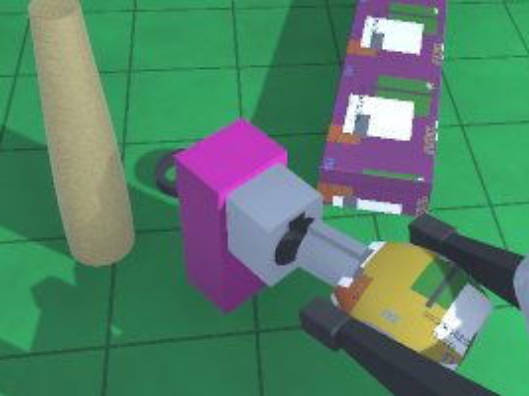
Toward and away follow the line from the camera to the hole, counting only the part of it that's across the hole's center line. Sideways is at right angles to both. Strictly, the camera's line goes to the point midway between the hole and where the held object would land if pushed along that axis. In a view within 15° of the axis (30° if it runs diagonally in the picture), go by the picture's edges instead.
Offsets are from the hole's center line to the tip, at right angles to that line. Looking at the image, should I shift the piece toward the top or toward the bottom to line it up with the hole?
Shift it toward the bottom of the image.
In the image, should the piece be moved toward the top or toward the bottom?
Bottom
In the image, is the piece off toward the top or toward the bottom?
Top
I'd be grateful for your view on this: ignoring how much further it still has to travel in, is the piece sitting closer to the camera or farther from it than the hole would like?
closer
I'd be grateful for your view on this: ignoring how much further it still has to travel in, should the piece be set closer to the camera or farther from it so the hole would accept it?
farther
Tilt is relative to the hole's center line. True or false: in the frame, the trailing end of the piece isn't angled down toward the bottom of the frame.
True
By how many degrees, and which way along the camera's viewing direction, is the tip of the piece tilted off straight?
7° toward the camera
